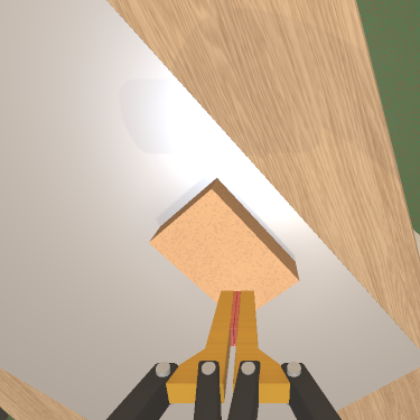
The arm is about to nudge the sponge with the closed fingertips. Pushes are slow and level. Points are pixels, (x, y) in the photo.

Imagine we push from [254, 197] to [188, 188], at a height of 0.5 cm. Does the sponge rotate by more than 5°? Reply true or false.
true
